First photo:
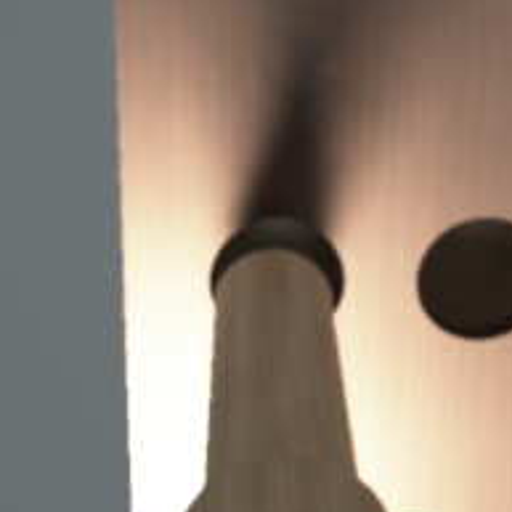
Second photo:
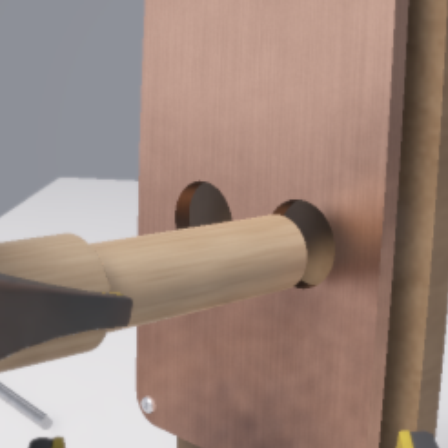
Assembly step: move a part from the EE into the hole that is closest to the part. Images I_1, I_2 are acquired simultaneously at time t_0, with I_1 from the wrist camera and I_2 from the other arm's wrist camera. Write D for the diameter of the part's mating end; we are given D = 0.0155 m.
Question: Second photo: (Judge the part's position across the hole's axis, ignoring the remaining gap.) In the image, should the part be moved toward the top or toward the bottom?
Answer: Top
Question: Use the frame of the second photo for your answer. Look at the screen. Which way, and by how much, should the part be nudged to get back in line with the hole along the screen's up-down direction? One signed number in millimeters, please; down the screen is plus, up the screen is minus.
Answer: -0.7 mm
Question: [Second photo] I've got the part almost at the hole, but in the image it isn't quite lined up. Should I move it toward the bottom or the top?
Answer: top
